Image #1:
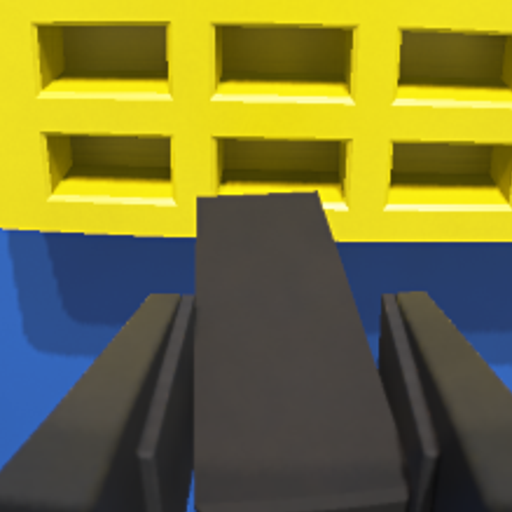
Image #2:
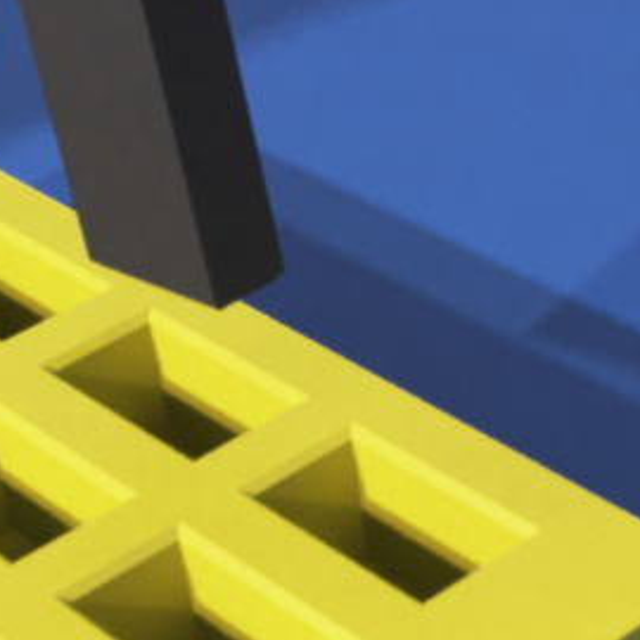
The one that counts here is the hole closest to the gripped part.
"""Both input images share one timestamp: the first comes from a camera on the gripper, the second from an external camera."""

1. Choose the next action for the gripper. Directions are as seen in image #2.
Swing the gripped part's rear end 3 degrees to the right and 5 degrees nearer to the camera, pivoting on its tip. Move the gripped part 3.4 mm to the left and 2.1 mm further from the camera. Then guide it straight in.
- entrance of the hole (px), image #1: [280, 173]
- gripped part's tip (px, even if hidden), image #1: [257, 213]
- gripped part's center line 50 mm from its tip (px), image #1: [290, 430]
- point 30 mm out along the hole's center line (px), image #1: [278, 260]
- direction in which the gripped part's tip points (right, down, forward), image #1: [-0.09, -0.35, 0.93]
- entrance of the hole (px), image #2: [170, 381]
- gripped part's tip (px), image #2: [187, 274]
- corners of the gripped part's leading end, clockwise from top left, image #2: [104, 267], [156, 239], [273, 281], [220, 311]
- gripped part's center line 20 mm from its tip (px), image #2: [136, 70]
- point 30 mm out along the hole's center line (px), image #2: [115, 95]
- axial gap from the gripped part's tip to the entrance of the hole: 12.4 mm
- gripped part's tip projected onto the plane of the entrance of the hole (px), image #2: [207, 387]
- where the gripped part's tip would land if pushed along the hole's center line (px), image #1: [260, 182]
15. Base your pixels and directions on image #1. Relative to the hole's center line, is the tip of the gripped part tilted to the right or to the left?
left
